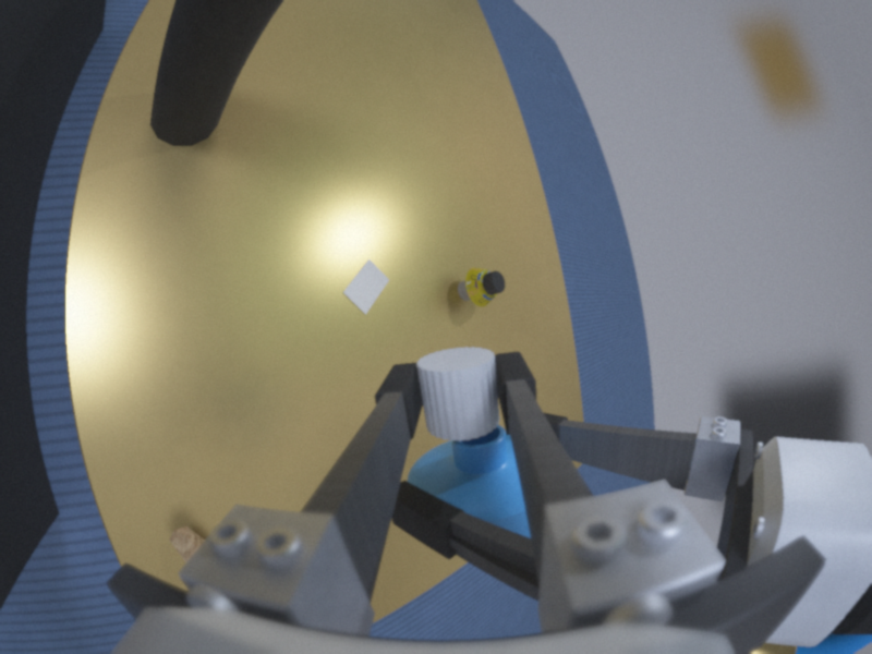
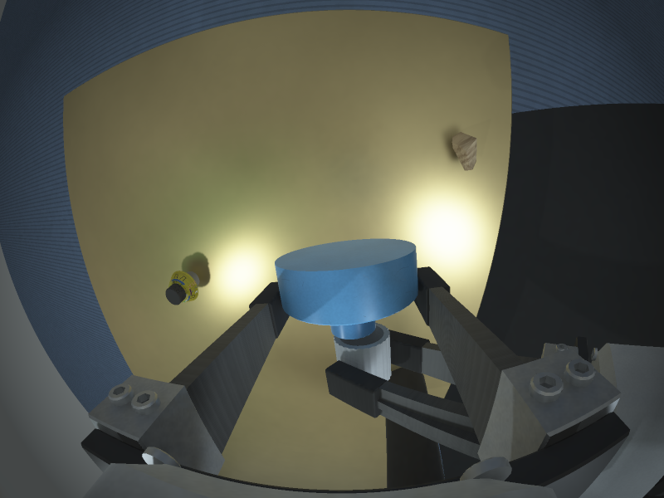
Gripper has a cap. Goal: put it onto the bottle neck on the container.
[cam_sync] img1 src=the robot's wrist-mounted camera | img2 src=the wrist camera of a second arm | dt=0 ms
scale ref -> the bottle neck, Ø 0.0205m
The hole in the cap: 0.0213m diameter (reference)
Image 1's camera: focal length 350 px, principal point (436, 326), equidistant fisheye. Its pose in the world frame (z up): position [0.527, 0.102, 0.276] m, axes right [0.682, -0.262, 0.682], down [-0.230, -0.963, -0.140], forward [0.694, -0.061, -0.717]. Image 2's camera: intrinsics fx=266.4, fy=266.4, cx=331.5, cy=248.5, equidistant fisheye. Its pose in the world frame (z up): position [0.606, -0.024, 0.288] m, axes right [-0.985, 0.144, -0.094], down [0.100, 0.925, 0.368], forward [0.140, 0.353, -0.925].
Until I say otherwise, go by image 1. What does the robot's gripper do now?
Shift the cap 5.0 mm right. Then guide it straight on.
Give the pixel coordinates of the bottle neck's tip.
(477, 433)
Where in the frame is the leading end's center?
(463, 422)
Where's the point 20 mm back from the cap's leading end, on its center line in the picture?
(457, 371)
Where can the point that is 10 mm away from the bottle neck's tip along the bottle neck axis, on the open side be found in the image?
(475, 409)
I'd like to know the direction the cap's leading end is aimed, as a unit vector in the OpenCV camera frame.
[0.13, 0.97, 0.19]
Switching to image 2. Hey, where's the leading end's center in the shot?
(361, 334)
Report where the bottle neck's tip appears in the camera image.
(353, 328)
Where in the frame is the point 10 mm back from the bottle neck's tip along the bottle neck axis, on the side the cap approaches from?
(355, 347)
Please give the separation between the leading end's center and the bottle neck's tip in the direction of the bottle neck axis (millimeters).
5.4 mm
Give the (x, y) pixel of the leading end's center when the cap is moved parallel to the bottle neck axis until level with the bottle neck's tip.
(360, 324)
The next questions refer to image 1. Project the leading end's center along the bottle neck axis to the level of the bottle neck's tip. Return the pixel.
(464, 434)
